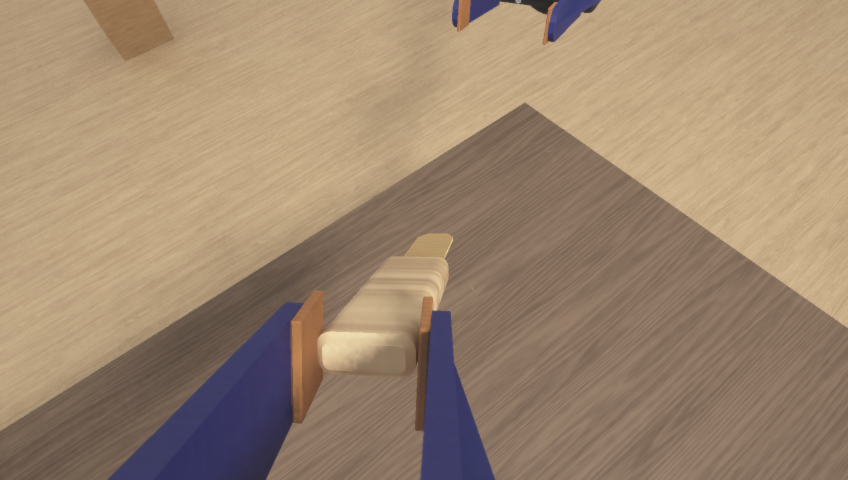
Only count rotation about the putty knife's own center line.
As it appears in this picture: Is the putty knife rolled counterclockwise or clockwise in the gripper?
counterclockwise

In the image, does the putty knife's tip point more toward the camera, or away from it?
away
